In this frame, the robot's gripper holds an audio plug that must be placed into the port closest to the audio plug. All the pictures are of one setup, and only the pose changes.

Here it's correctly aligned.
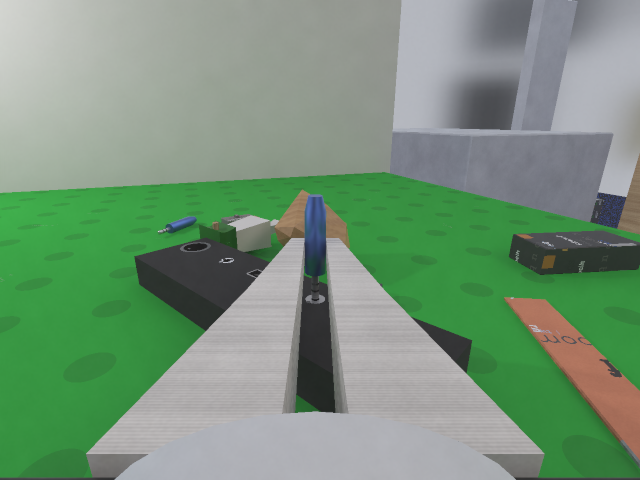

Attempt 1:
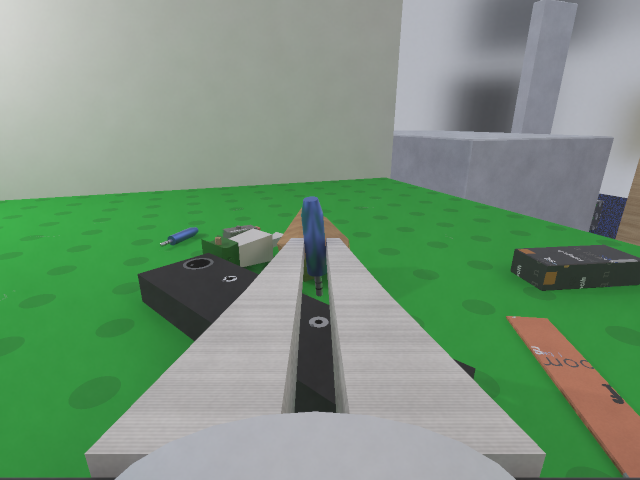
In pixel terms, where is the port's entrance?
(318, 321)
